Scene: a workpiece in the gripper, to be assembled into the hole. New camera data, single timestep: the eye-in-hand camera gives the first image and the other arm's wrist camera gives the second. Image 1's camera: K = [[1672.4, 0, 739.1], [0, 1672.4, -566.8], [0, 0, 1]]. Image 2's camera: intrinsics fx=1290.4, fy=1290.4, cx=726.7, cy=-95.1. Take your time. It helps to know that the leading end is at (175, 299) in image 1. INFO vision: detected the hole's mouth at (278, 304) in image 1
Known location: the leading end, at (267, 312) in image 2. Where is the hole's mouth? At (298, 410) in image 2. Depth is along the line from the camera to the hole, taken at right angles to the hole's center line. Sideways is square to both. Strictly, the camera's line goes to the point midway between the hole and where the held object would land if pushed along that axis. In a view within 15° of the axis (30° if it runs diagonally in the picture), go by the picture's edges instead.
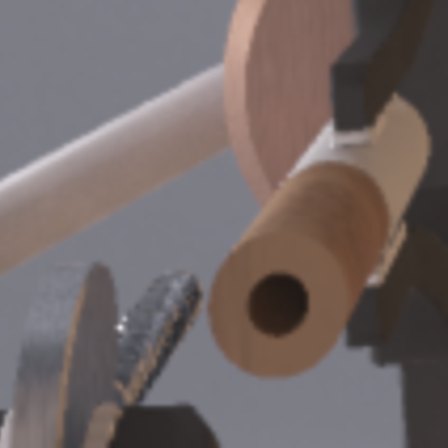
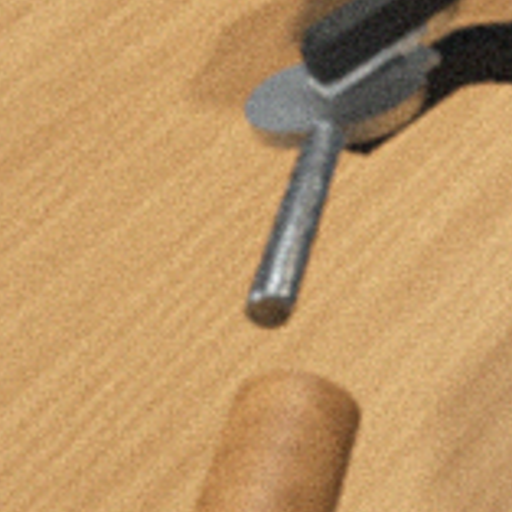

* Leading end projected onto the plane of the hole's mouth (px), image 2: (248, 364)
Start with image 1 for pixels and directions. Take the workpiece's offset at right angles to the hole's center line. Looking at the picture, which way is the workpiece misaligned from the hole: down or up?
Up
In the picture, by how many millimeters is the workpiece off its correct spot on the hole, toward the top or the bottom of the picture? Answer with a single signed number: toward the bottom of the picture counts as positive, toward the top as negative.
-2.7 mm
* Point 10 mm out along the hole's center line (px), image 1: (250, 349)
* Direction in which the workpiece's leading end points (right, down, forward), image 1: [-0.13, 0.23, 0.96]
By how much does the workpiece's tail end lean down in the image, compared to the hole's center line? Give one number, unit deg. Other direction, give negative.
-5
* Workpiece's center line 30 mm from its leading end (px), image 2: (326, 132)
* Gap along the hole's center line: 6.2 mm
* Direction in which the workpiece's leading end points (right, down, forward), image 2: [0.08, 0.45, -0.89]
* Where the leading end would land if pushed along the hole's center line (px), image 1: (195, 274)
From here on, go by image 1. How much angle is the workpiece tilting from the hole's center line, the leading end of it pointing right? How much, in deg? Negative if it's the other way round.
-5
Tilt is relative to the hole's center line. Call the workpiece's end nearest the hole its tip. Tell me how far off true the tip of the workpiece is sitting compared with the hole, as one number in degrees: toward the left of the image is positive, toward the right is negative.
5°
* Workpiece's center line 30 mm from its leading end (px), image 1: (91, 415)
